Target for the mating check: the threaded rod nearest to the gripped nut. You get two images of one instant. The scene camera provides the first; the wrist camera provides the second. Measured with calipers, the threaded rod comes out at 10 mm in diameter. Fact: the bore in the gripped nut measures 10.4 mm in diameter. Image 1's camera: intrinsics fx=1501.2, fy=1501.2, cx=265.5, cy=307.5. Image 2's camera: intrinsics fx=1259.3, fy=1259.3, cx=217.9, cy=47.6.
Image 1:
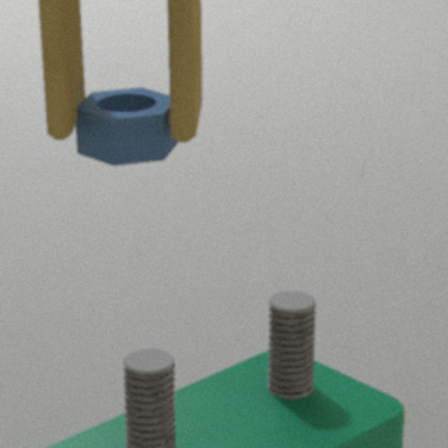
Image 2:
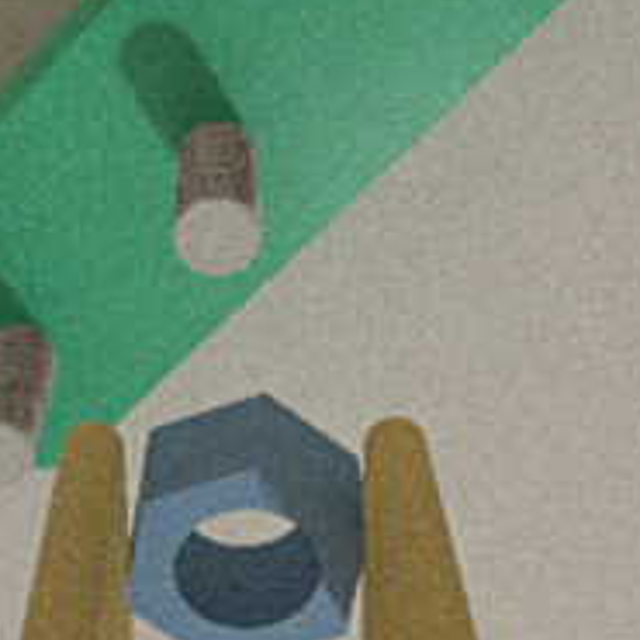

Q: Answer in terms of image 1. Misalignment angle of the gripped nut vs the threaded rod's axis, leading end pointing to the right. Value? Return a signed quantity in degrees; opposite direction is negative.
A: +1
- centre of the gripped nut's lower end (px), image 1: (128, 148)
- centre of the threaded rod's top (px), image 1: (148, 359)
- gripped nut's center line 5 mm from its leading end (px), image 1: (127, 122)
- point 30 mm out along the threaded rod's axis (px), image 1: (145, 212)
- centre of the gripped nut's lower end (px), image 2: (243, 490)
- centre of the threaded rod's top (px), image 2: (216, 237)
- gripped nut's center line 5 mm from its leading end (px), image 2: (245, 536)
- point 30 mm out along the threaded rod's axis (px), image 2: (212, 404)
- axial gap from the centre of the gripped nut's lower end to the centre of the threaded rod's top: 42.5 mm
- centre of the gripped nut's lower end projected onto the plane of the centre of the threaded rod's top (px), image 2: (240, 228)
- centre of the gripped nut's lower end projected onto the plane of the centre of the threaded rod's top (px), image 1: (134, 361)
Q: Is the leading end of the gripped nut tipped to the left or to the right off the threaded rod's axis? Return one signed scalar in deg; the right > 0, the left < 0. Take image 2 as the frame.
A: -1
